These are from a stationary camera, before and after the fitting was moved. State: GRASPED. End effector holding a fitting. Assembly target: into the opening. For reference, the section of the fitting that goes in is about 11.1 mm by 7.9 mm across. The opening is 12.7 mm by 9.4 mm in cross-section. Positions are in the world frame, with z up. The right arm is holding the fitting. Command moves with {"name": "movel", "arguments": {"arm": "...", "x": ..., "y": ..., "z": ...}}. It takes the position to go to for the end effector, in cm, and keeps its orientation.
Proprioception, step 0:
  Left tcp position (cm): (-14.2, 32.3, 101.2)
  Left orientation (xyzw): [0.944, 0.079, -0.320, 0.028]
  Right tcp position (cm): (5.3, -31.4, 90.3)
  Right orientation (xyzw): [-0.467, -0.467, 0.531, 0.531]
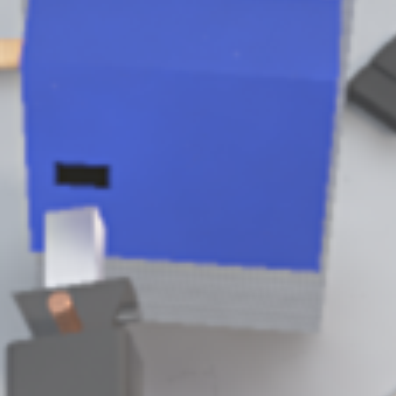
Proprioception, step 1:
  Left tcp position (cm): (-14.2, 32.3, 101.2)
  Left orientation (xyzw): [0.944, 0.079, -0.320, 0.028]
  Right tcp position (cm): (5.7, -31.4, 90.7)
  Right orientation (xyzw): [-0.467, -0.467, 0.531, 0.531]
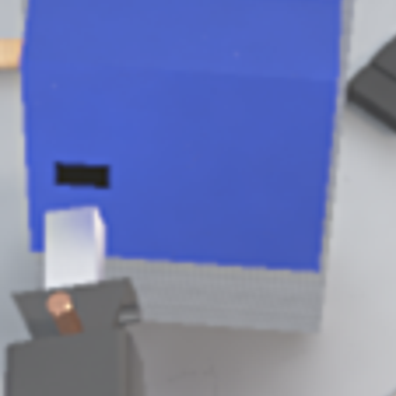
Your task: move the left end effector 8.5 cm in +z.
{"name": "movel", "arguments": {"arm": "left", "x": -14.2, "y": 32.3, "z": 109.7}}
